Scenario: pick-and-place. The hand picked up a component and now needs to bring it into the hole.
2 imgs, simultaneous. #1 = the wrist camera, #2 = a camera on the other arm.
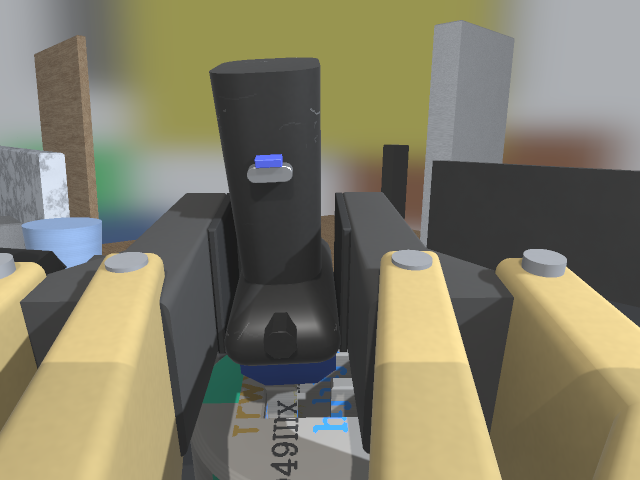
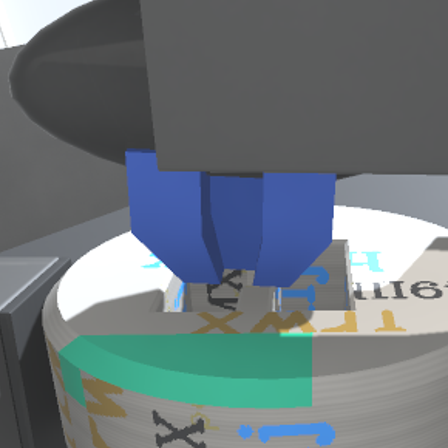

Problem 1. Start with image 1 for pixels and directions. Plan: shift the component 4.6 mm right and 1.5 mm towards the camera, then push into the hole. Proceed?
Not yet. Tilt the component's rear end 3 degrees right and 4 degrees away from the camera, pivoting on its tip. Then make that move, and slide it straight in.
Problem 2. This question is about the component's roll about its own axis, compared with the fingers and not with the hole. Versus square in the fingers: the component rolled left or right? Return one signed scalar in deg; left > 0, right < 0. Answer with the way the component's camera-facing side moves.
0
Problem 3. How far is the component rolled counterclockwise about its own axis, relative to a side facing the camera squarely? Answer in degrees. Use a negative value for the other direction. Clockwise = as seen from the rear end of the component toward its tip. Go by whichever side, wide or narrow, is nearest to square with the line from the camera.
-4
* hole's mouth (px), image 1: (313, 382)
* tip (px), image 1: (292, 367)
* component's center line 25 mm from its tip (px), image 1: (283, 262)
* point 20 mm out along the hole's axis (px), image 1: (313, 298)
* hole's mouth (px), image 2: (259, 271)
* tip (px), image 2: (241, 263)
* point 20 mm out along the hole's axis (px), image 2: (250, 86)
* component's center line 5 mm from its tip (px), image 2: (241, 218)
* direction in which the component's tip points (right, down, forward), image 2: [-0.06, 0.88, 0.48]
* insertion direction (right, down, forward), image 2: [0.00, 0.90, 0.44]
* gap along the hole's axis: 2.9 mm
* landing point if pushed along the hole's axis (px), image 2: (242, 288)
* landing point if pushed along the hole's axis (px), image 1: (292, 378)
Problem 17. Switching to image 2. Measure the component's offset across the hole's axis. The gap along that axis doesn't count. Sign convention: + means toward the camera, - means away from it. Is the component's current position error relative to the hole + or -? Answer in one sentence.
The error is +.
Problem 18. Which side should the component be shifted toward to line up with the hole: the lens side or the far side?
the far side
